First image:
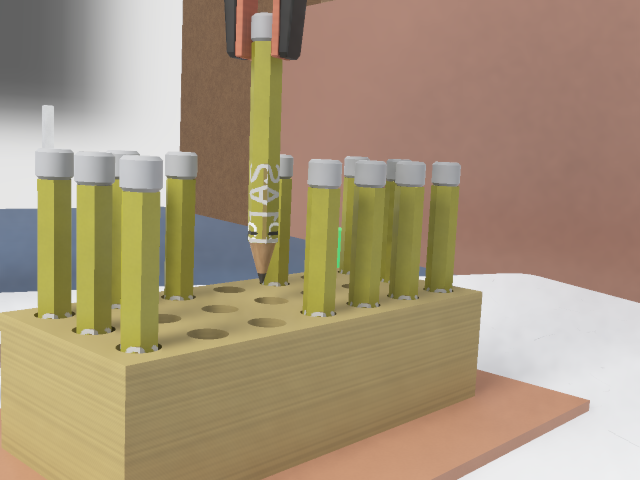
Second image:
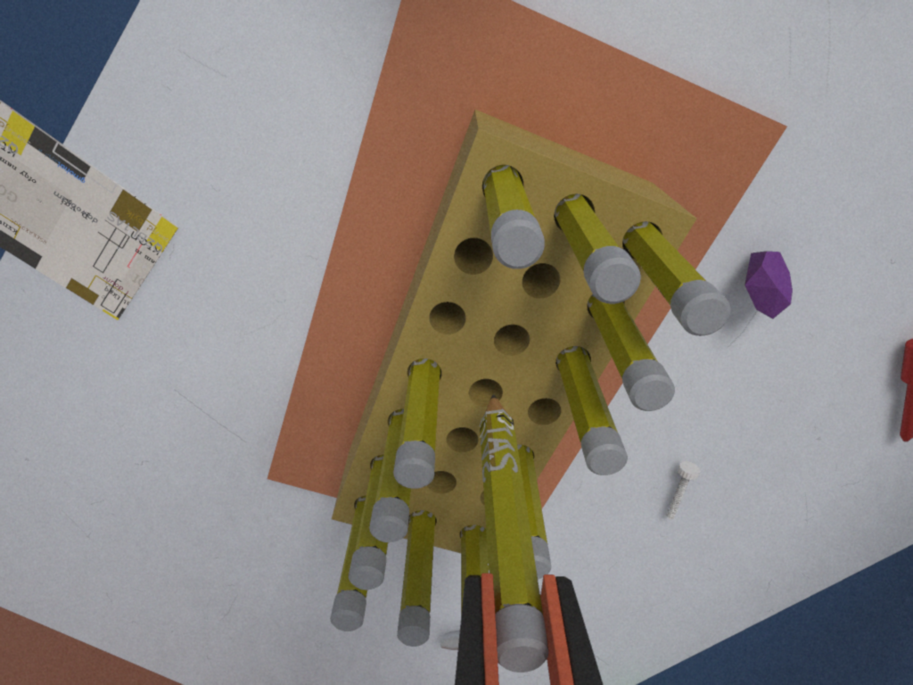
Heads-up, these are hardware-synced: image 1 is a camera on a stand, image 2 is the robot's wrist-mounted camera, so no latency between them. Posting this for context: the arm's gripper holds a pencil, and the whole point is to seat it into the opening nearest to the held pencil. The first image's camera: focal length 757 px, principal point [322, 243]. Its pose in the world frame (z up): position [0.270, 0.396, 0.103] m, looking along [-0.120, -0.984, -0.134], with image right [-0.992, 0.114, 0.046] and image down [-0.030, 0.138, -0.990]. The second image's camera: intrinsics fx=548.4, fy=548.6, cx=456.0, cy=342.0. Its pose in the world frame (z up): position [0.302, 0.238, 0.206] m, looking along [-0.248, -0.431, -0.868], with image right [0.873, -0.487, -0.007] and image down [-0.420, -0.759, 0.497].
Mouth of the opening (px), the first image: [271, 300]
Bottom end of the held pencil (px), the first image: [261, 282]
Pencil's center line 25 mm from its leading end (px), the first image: [263, 210]
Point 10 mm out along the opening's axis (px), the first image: [272, 272]
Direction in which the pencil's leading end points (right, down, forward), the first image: [-0.03, 0.99, 0.14]
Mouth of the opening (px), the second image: [485, 392]
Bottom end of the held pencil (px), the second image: [493, 395]
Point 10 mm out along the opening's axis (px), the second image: [486, 410]
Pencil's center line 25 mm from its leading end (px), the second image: [498, 444]
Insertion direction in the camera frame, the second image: [0.01, -0.50, 0.87]
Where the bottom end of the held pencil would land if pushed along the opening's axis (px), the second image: [492, 384]
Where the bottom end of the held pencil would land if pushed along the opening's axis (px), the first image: [261, 301]
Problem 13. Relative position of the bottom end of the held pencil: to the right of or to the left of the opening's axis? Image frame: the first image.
Left
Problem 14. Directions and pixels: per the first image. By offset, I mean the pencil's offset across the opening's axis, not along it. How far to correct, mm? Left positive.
-3.5 mm
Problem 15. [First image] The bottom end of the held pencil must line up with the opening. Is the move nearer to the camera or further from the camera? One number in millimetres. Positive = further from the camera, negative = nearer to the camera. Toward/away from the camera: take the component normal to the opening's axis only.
2.0
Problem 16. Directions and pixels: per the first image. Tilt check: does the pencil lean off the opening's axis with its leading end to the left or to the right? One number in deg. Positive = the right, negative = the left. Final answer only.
1
